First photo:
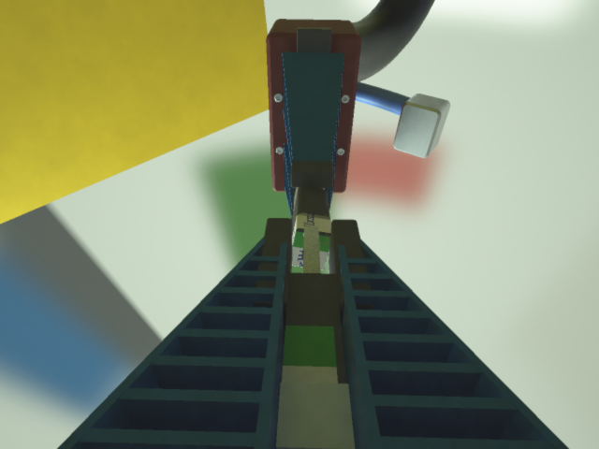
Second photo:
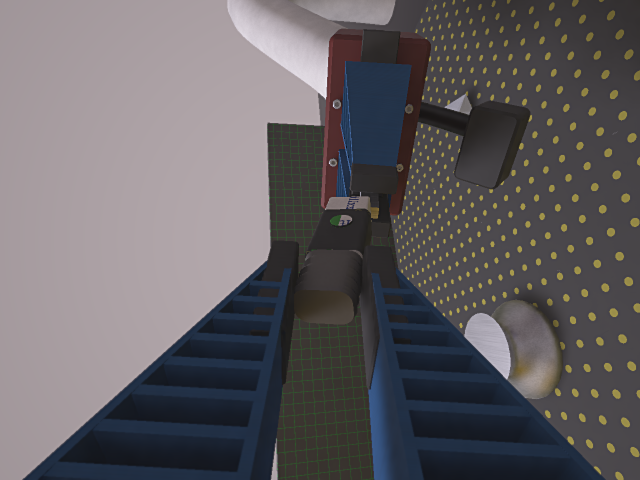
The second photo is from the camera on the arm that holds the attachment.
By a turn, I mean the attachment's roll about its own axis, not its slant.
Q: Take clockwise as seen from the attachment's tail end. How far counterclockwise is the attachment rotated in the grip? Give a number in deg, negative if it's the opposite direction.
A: 10
